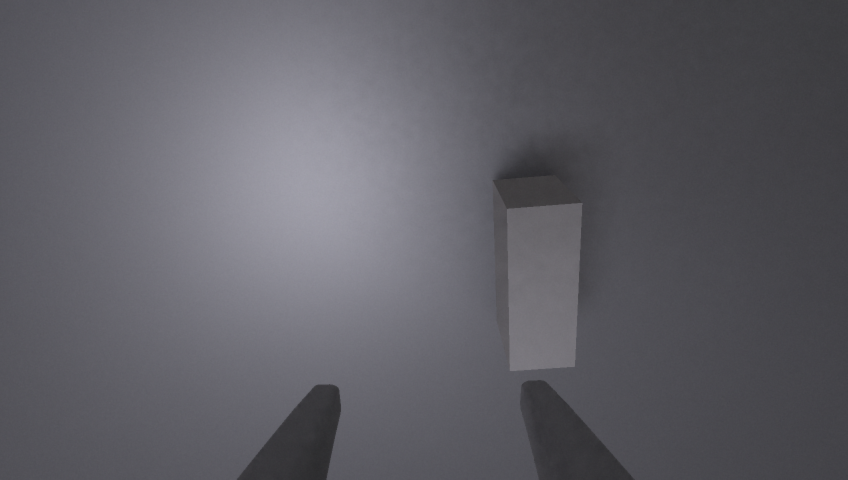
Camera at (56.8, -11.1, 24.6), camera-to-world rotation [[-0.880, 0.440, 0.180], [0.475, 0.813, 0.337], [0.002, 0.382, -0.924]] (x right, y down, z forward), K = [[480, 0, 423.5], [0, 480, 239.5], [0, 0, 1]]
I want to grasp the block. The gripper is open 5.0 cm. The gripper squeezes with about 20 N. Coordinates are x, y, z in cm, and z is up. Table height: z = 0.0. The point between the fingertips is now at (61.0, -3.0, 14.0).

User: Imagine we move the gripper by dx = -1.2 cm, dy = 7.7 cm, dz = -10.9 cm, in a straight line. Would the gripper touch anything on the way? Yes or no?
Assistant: Yes

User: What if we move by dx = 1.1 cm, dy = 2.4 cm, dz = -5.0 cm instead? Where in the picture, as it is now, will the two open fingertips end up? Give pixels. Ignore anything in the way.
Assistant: (368, 365) and (495, 362)

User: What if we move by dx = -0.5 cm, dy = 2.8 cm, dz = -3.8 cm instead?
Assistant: (408, 375) and (544, 372)

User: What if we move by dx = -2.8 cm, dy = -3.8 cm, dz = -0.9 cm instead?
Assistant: (357, 231) and (552, 226)
